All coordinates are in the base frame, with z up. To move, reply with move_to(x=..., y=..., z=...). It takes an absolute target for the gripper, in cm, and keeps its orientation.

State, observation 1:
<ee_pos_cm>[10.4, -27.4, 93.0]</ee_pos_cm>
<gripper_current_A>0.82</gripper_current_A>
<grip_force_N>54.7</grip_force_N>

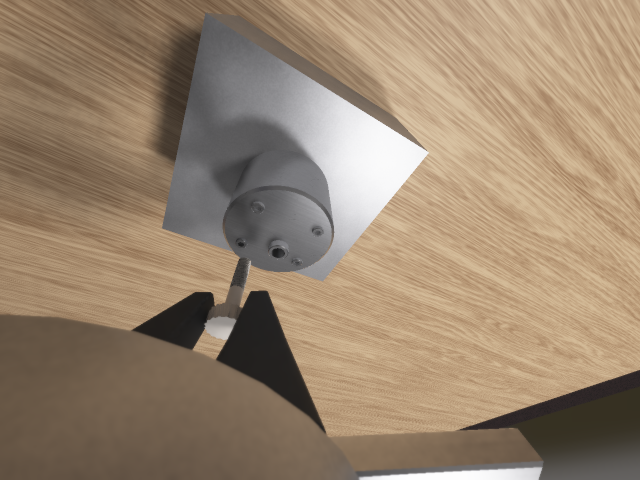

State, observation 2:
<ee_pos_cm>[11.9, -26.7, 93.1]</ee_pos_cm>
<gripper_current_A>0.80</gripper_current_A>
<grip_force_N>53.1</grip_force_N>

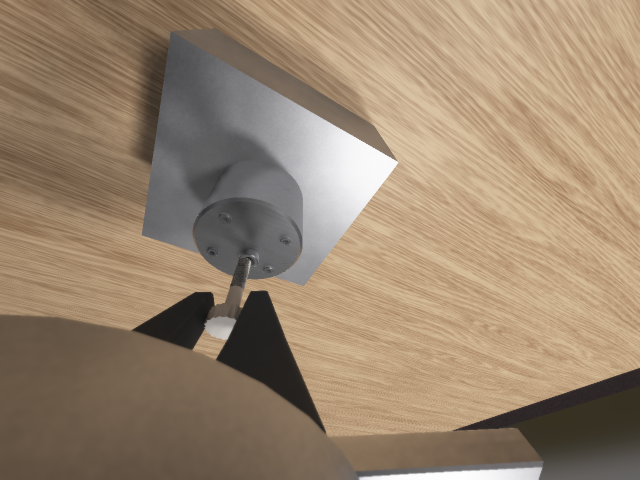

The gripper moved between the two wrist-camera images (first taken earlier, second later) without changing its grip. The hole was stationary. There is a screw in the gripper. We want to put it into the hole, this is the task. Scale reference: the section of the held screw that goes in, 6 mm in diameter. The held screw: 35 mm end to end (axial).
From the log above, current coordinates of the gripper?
[11.9, -26.7, 93.1]
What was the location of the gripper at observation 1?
[10.4, -27.4, 93.0]
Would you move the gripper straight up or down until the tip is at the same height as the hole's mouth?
move_to(x=11.9, y=-26.7, z=92.6)
